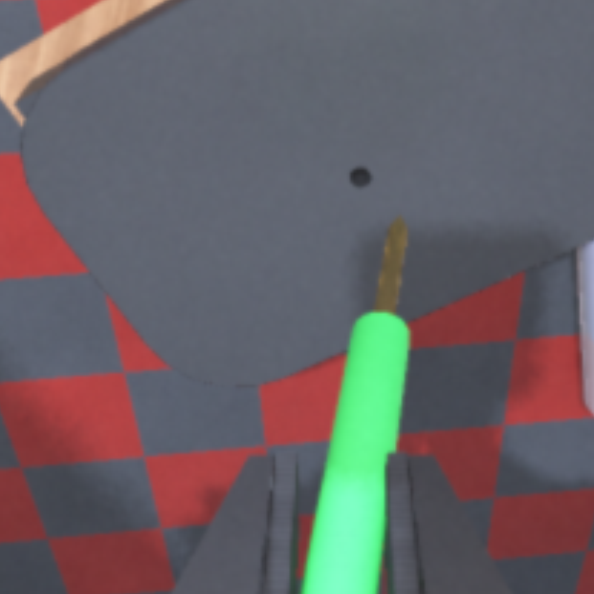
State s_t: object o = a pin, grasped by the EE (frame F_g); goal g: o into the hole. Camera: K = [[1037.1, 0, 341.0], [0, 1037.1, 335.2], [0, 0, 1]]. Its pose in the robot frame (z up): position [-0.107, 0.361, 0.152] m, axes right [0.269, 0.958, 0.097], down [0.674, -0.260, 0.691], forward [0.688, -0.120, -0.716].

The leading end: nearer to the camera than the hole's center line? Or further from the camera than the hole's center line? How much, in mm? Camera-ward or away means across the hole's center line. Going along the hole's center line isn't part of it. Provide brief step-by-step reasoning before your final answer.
Leading end at (400, 215), hole at (360, 177)
Gap along the axis ≈ 9.6 mm
Pushed straight in, it lands at (397, 186)
Its miss has a component of 11.9 px further from the camera
Scale that way ≈ 6.12 px/mm
Offset = 11.9 / 6.12 = 1.9 mm
Answer: 1.9 mm further

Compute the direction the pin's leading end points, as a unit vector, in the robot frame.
[0.17, 0.18, -0.97]

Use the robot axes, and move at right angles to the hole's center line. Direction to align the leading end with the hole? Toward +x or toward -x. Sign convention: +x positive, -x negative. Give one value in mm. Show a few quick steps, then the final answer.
Move to the right ≈ -5.4 mm, along [0.19, 0.98, 0.08]
Move further from the camera ≈ -1.9 mm, along [0.96, -0.20, 0.19]
x: -5.4 × 0.19 + -1.9 × 0.96 = -2.8 mm
Answer: -2.8

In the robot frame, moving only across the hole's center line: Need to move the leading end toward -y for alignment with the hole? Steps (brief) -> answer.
Move to the right ≈ -5.4 mm, along [0.19, 0.98, 0.08]
Move further from the camera ≈ -1.9 mm, along [0.96, -0.20, 0.19]
y: -5.4 × 0.98 + -1.9 × -0.2 = -4.9 mm
Answer: Yes

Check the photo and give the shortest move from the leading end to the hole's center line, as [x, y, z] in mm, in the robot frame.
[-2.9, -4.9, -0.8]

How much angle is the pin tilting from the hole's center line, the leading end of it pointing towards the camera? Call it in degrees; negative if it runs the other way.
3

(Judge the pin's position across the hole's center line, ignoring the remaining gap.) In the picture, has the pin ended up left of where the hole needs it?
No

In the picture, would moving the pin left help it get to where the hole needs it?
Yes

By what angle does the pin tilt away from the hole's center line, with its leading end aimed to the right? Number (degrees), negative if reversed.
8

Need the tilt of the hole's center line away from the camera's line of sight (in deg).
25

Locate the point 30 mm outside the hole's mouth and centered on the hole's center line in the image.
(363, 279)

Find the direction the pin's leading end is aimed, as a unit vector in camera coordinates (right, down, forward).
[0.13, -0.60, 0.79]
